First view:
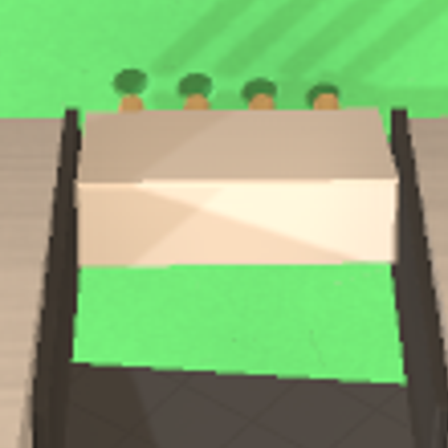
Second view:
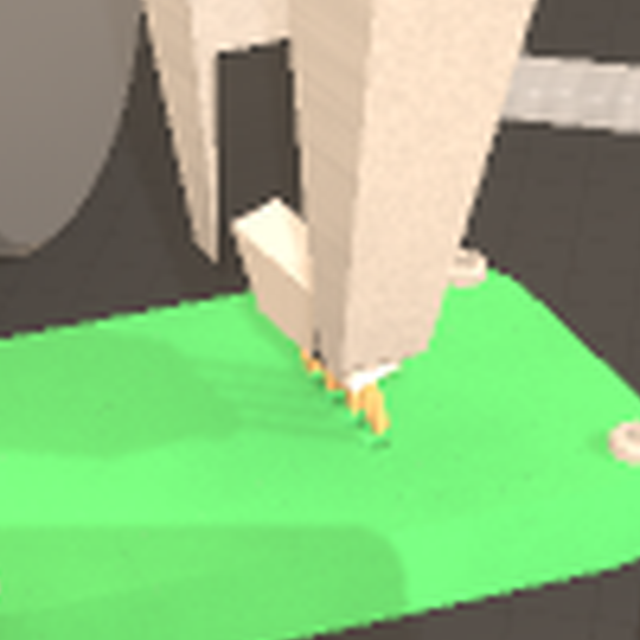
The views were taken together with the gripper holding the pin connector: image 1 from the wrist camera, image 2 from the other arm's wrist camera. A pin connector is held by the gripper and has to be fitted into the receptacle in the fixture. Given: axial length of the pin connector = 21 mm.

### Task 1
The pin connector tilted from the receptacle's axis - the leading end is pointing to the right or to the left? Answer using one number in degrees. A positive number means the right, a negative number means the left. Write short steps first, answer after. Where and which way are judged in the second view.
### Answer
Leading end at [346, 396]
20 mm back along its center line: [300, 252]
If it were straight, that would be at [348, 236]
The difference has a component of 47.1 px to the left
At about 9.27 px/mm, that's 47.1 / 9.27 = 5.1 mm
Its back end leans asin(5.1 / 20) = 15° that way, so its leading end points to the right
Final answer: 15
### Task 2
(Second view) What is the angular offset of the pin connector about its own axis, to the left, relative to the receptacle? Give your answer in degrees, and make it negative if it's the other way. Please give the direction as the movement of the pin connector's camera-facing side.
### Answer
-6
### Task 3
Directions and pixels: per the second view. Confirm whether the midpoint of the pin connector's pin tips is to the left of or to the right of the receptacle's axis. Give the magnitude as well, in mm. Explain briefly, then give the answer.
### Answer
Leading end at [346, 396], receptacle at [346, 410]
Gap along the axis ≈ 1.9 mm
Pushed straight in, it lands at [346, 410]
Its miss has a component of 0.2 px to the left
Scale that way ≈ 8.97 px/mm
Offset = 0.2 / 8.97 = 0.0 mm
Final answer: 0.0 mm
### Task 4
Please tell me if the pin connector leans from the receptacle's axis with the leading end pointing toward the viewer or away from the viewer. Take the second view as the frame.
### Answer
Away
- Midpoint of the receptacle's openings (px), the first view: [228, 91]
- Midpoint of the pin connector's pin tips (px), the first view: [229, 106]
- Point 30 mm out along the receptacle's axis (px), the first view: [233, 382]
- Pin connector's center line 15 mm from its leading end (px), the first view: [235, 188]
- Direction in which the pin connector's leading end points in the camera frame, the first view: [-0.02, -0.27, 0.96]
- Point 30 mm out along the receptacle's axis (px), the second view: [349, 168]
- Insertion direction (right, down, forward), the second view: [0.04, 0.89, 0.45]
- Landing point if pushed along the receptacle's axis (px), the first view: [229, 91]
